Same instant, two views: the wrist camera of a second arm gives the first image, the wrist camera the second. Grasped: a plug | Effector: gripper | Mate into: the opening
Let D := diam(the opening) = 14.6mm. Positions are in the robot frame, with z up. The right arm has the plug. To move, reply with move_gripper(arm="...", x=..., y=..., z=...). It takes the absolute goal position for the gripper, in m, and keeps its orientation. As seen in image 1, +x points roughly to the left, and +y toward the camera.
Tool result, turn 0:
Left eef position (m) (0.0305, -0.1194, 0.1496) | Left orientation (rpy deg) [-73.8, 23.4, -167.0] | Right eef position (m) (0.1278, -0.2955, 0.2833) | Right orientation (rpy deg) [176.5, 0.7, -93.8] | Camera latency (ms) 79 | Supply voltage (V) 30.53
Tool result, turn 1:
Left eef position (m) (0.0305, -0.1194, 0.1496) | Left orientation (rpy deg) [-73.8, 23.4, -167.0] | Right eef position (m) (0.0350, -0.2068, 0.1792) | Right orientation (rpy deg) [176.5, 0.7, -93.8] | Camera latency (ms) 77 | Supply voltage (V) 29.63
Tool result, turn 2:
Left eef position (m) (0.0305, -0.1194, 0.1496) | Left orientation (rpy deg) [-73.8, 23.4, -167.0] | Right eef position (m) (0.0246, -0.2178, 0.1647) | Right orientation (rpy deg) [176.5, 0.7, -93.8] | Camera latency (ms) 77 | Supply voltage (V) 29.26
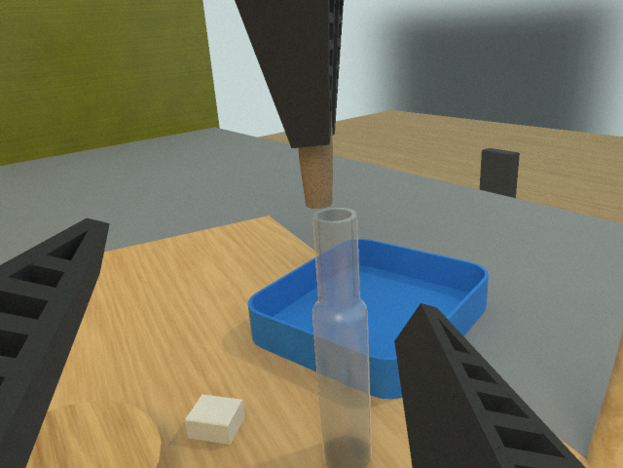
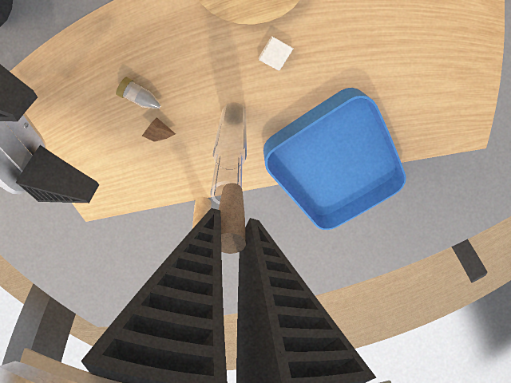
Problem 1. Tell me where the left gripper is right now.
(0.0305, -0.1194, 0.1496)
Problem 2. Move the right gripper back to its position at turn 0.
move_gripper(arm="right", x=0.1278, y=-0.2955, z=0.2833)
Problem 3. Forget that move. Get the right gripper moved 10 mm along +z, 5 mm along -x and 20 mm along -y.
move_gripper(arm="right", x=0.0196, y=-0.2378, z=0.1747)
